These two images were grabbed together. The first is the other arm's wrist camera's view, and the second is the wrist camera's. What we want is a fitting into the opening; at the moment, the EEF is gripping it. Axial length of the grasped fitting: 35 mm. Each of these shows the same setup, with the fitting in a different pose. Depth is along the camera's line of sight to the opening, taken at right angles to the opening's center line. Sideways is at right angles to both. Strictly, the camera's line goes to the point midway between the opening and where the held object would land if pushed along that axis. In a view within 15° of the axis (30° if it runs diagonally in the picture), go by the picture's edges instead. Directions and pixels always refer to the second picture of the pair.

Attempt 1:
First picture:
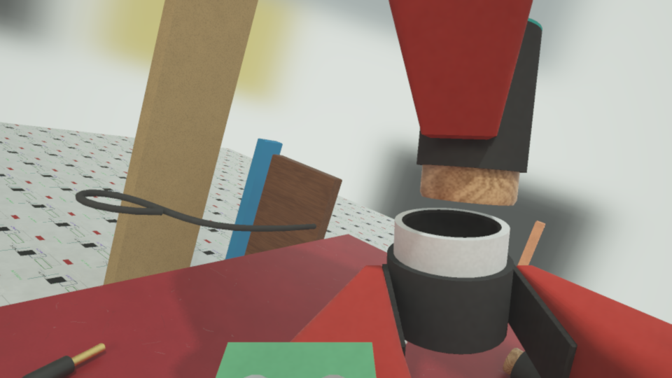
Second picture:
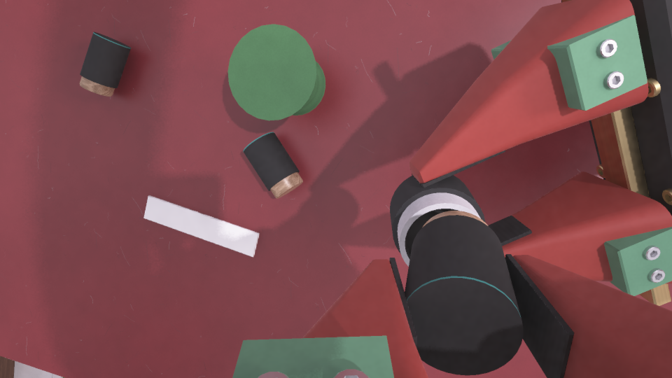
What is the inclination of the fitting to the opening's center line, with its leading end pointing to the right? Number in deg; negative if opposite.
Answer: 9
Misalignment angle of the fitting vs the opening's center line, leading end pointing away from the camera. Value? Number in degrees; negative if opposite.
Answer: 4
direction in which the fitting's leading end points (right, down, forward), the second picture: [0.25, -0.34, 0.91]

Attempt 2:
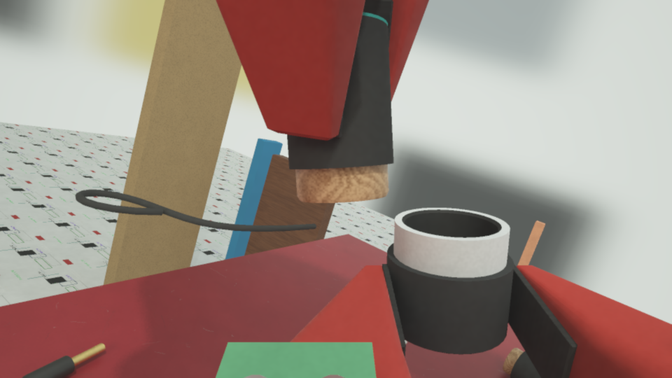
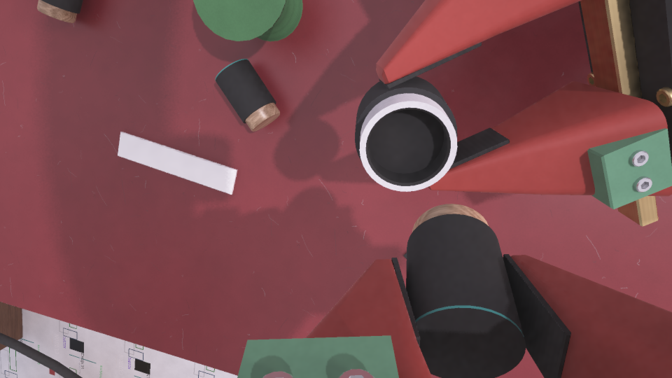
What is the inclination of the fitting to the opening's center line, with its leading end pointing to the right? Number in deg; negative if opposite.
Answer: 7
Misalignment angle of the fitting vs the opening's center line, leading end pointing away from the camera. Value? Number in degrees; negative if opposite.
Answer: -4
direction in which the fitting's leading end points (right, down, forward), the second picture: [0.16, -0.54, 0.83]

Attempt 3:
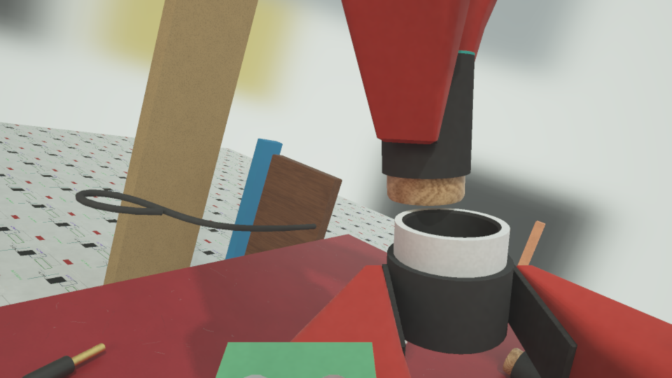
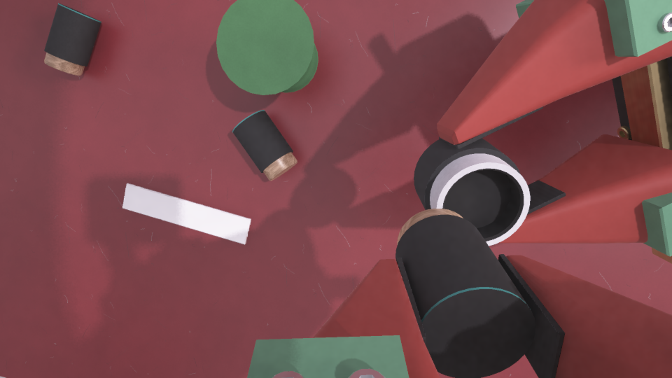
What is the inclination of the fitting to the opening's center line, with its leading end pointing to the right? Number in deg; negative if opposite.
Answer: 1
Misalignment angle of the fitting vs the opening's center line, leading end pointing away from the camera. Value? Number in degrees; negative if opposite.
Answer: -2
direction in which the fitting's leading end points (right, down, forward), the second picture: [-0.01, -0.41, 0.91]

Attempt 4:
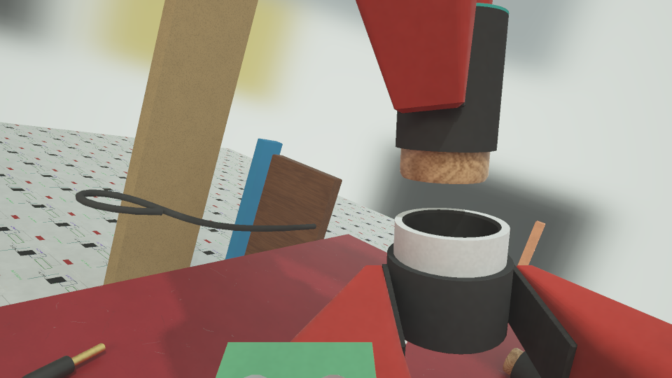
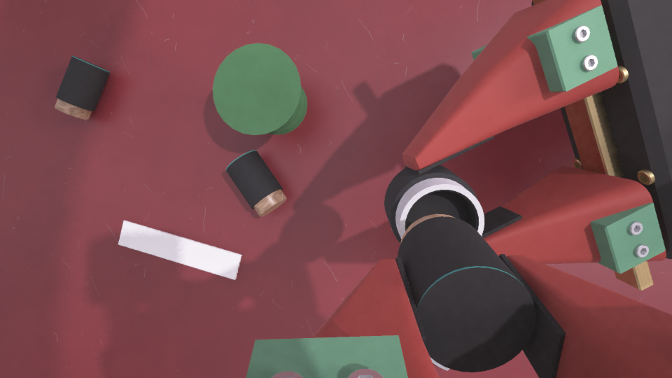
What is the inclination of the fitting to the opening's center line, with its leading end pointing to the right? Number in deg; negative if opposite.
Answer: 2
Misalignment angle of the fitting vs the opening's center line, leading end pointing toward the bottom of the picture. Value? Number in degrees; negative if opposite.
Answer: 0
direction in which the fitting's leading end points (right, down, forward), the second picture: [0.03, -0.26, 0.97]

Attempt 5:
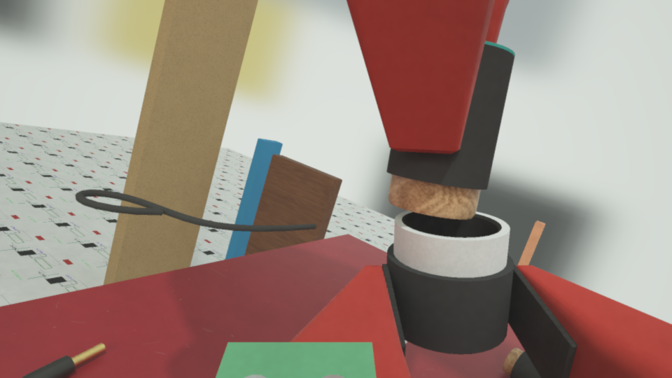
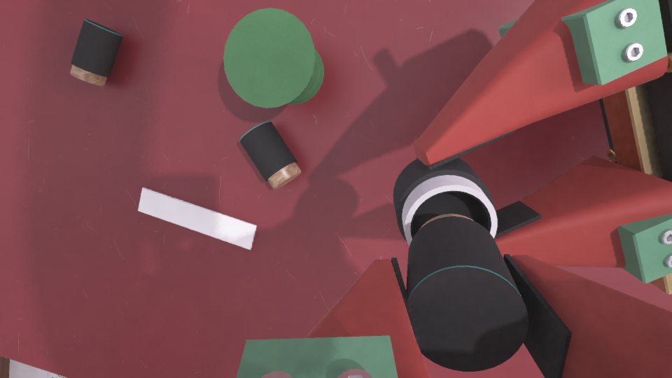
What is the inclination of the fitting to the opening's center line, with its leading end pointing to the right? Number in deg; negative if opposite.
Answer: 4
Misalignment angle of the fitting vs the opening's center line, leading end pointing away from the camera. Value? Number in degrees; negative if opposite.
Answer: 9
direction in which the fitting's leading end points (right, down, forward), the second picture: [0.19, -0.26, 0.95]
